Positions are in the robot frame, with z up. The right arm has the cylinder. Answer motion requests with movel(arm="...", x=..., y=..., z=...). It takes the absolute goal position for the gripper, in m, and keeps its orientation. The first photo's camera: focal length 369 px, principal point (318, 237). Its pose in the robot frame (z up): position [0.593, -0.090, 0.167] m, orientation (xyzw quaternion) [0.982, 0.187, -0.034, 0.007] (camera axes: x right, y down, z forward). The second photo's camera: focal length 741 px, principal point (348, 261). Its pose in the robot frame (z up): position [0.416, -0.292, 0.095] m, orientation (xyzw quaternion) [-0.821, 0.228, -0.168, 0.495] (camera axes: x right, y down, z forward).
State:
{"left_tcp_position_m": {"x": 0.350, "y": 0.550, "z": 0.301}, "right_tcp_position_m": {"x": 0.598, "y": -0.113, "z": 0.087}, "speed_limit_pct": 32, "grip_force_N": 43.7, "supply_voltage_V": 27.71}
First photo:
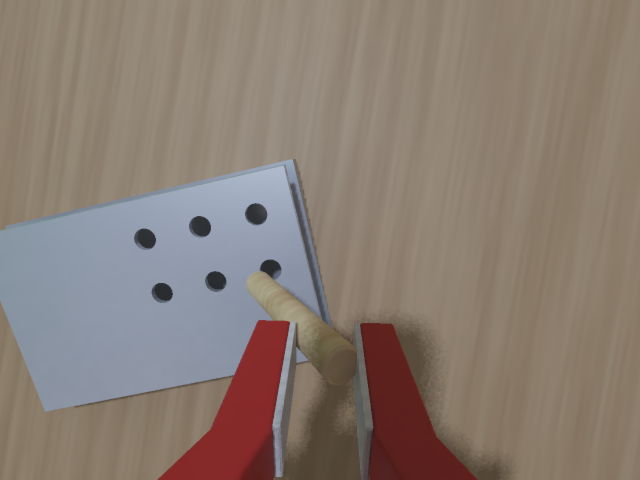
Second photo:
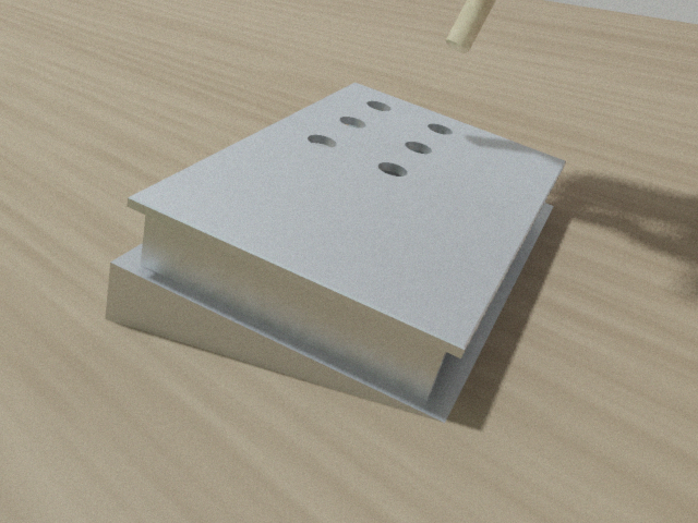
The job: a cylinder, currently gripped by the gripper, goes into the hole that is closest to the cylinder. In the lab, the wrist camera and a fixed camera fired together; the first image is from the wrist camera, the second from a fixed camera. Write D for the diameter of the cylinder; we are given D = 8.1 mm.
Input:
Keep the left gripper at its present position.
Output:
movel(arm="left", x=0.350, y=0.550, z=0.301)
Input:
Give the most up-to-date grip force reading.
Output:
43.7 N
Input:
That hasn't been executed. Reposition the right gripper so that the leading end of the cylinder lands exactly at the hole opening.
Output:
movel(arm="right", x=0.596, y=-0.112, z=0.061)
